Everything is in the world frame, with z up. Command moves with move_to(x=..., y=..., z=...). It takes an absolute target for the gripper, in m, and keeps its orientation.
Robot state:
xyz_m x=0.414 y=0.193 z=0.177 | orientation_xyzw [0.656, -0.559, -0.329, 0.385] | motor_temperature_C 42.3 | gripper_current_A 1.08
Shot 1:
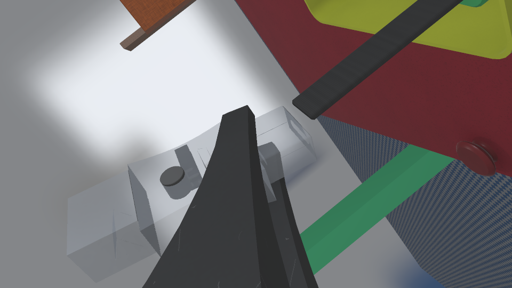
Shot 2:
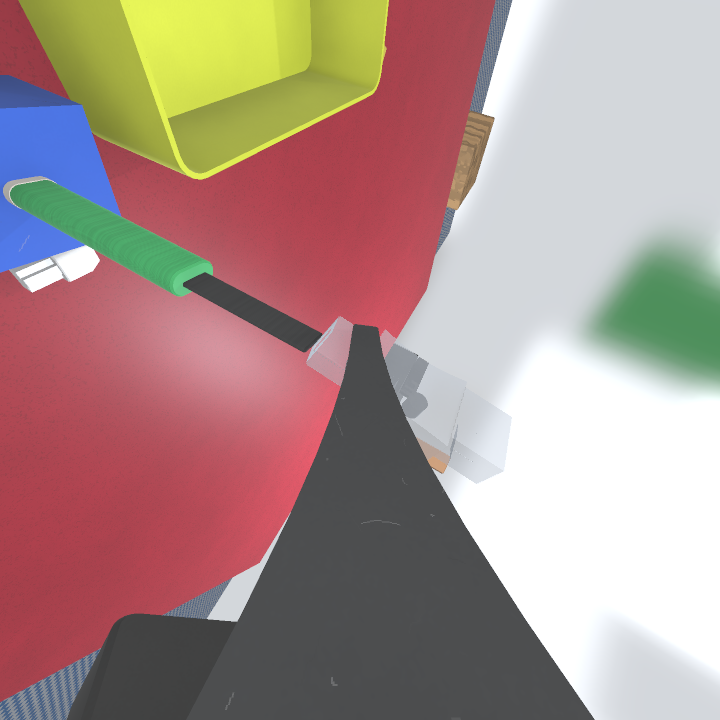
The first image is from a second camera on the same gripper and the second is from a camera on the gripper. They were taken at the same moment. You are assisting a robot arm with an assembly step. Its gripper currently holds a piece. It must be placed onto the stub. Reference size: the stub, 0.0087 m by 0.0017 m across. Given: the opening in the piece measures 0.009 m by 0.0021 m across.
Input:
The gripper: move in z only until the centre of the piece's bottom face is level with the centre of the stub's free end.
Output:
move_to(x=0.414, y=0.193, z=0.174)
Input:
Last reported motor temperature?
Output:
42.3 C
